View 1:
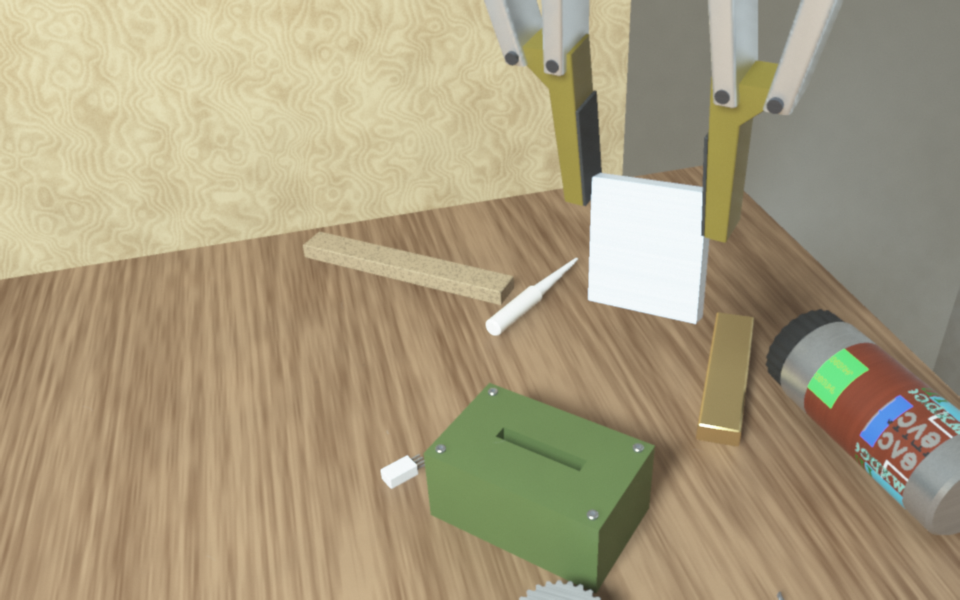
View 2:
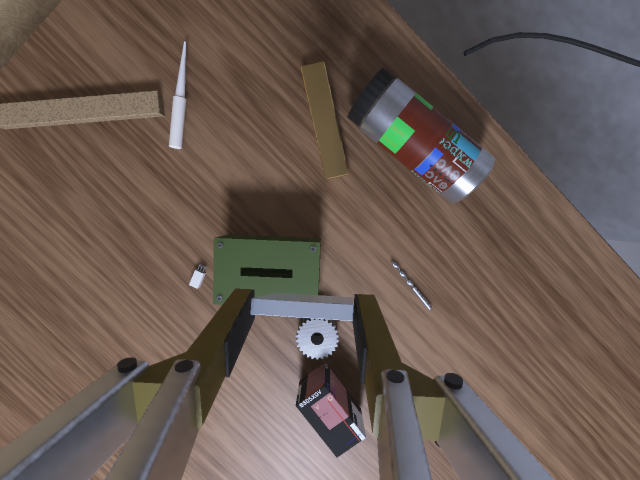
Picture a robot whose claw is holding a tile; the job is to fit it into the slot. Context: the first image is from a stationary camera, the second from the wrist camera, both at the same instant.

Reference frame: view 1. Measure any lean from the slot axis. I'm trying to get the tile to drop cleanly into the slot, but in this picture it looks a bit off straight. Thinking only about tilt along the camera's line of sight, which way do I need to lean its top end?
Toward the camera

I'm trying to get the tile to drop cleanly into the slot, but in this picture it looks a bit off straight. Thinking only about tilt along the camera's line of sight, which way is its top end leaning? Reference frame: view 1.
Away from the camera

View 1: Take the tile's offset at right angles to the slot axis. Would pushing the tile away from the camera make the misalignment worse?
No

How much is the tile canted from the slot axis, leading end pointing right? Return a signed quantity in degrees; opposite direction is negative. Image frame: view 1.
0

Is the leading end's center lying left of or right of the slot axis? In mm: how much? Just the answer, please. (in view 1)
right, 39 mm

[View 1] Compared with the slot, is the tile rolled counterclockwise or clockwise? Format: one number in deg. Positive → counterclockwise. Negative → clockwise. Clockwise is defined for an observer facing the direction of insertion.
0
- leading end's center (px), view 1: (644, 308)
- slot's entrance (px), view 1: (540, 448)
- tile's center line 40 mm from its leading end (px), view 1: (650, 202)
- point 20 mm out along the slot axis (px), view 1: (540, 414)
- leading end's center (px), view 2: (314, 301)
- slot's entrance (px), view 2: (266, 272)
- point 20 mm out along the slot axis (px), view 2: (261, 277)
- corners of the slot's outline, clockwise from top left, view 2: (240, 267), (292, 269), (292, 278), (240, 275)
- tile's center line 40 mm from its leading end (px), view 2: (303, 307)
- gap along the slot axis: 89 mm
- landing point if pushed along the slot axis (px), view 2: (318, 271)
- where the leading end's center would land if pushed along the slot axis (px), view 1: (631, 479)
